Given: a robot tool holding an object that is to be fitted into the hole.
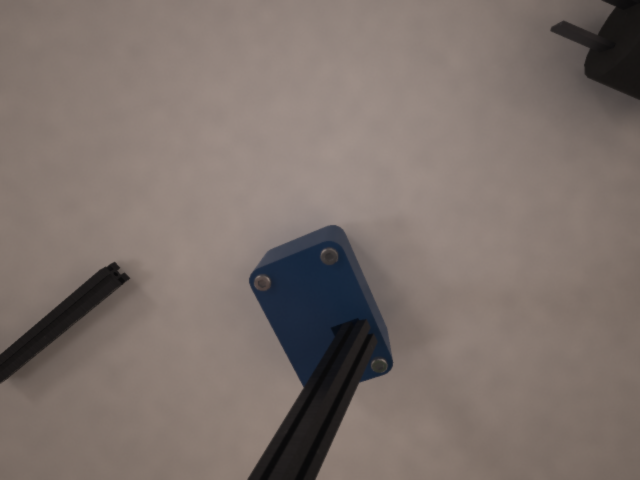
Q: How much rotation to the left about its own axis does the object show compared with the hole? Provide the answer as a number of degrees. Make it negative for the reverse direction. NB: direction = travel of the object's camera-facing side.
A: 2
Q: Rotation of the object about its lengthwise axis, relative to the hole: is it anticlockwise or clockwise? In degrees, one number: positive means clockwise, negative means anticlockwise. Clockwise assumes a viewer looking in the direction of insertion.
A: -2
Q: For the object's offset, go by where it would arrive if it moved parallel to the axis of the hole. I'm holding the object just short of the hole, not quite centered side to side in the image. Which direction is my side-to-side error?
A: Rightward.
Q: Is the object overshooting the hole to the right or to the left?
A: right
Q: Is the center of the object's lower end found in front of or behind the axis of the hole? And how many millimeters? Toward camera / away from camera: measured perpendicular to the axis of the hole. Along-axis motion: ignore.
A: 3 mm in front
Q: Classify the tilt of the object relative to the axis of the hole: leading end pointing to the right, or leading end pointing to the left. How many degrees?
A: 20 degrees right
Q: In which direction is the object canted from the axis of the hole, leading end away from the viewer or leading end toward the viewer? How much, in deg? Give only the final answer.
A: 9 degrees toward
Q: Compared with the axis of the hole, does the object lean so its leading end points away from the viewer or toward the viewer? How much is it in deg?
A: 9 degrees toward
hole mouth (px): [350, 335]
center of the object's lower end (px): [360, 332]
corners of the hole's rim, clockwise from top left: [330, 327], [358, 317], [369, 342], [342, 351]
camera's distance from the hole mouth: 14.3 cm
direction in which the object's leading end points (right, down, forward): [0.41, -0.40, 0.82]
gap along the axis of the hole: 2 mm
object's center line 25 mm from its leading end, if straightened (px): [361, 375]
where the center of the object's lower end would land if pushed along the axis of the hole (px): [360, 328]
